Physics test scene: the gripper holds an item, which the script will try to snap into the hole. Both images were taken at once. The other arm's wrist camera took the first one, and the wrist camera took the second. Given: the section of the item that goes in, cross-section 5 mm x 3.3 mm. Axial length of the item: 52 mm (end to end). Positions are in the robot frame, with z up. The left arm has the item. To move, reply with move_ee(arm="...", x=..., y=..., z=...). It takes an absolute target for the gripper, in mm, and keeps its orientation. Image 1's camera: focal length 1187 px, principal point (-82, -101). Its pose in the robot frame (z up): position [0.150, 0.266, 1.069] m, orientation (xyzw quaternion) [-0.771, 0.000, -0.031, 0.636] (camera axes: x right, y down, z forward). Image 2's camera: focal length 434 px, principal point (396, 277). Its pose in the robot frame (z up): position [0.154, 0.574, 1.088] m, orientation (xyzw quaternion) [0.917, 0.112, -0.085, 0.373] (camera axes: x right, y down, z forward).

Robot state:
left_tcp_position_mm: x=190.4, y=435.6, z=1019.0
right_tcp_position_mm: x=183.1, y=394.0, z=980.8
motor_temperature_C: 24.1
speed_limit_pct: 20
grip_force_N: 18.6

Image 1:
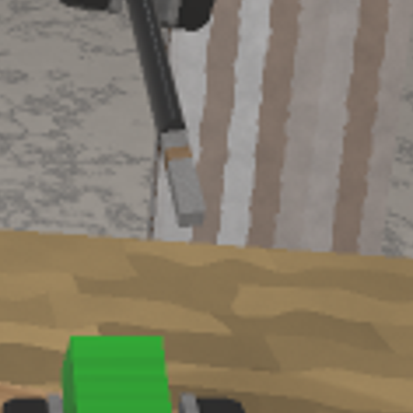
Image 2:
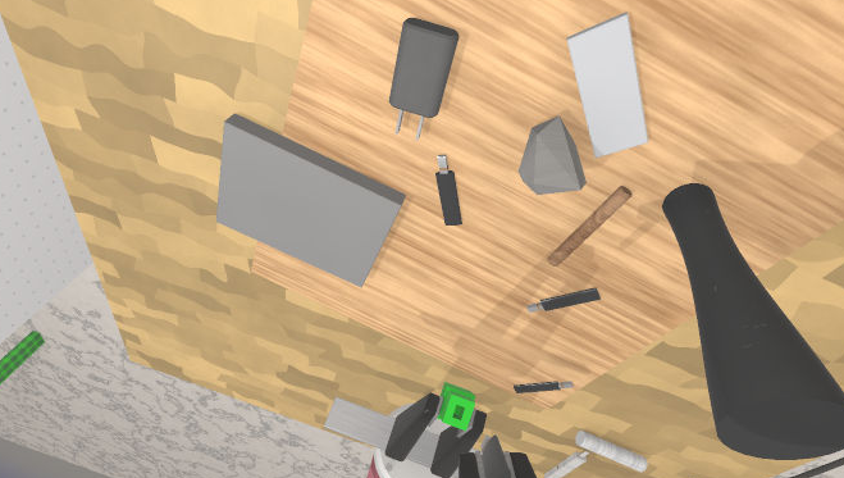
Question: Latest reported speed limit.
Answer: 20%

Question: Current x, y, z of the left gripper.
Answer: x=190.4, y=435.6, z=1019.0

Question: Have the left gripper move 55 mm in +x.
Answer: move_ee(arm="left", x=245.4, y=435.6, z=1019.0)
